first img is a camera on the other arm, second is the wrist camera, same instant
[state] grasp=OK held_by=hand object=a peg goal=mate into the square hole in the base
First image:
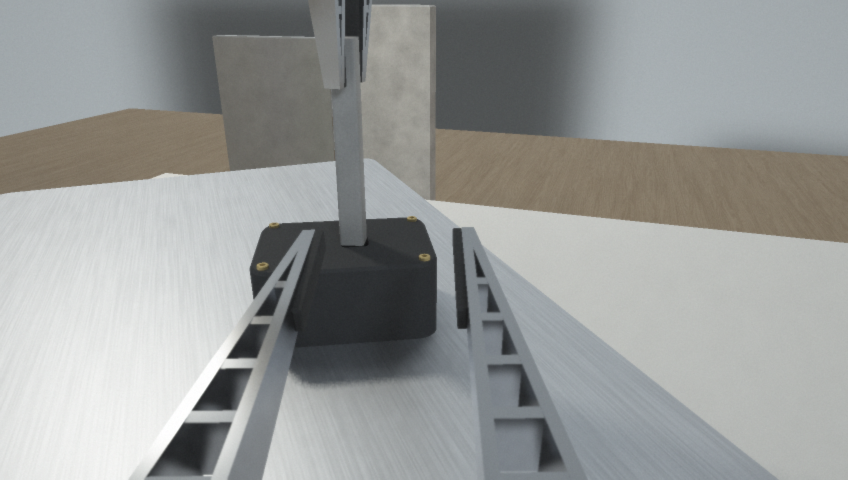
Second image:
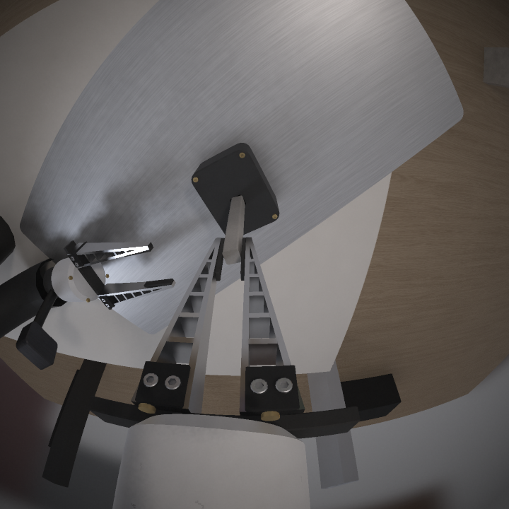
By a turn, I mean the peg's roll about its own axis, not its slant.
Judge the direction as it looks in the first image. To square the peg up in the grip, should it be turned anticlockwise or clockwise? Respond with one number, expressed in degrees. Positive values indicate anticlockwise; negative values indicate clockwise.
-14

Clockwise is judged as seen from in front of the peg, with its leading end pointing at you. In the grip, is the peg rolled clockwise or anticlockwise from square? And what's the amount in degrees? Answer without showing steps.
clockwise, 14 degrees

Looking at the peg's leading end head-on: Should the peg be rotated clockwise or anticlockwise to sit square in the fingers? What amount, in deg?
anticlockwise, 14 degrees

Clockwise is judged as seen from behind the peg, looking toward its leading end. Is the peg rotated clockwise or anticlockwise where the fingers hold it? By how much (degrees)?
anticlockwise, 14 degrees
